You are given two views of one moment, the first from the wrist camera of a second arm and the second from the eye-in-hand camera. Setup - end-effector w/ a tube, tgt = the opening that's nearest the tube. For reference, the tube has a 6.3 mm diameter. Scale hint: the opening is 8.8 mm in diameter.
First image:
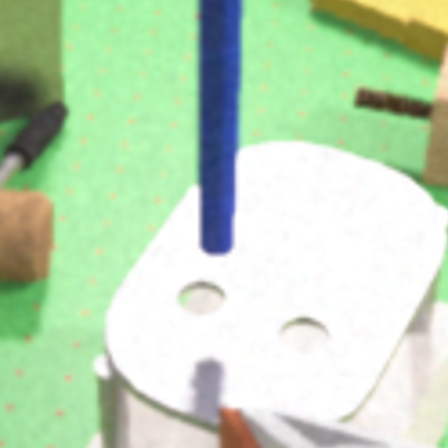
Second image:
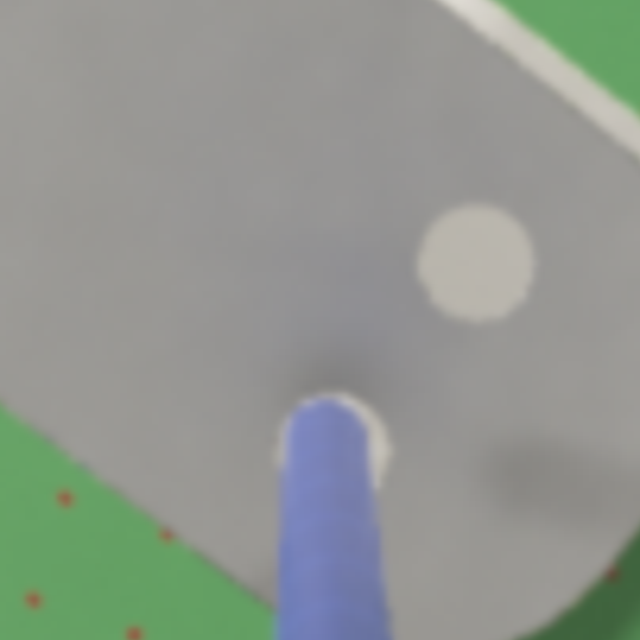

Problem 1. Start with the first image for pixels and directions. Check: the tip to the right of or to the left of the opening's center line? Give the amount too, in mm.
2 mm right
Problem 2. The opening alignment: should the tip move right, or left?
Left
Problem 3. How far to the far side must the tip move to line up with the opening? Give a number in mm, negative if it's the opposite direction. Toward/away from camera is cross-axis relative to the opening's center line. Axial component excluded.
-1
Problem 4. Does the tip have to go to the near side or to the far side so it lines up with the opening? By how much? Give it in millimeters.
1 mm to the near side
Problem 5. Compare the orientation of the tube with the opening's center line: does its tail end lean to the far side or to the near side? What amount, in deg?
2 degrees to the near side
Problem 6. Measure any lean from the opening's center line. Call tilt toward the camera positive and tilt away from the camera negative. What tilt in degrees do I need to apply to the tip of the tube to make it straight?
+2°
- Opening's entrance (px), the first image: (201, 298)
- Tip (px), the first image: (216, 244)
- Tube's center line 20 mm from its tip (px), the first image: (218, 151)
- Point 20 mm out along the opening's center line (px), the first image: (201, 208)
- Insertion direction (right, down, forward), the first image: [0.08, 0.59, 0.80]
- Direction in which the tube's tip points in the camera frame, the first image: [0.07, 0.57, 0.82]
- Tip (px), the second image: (326, 441)
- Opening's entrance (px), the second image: (332, 452)
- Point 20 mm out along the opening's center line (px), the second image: (324, 490)
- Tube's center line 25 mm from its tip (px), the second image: (328, 491)
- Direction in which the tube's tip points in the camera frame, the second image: [-0.01, -0.28, 0.96]
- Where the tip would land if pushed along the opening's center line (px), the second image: (331, 420)
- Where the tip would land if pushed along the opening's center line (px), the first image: (216, 295)
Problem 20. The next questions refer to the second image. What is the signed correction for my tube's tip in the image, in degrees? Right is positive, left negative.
2°
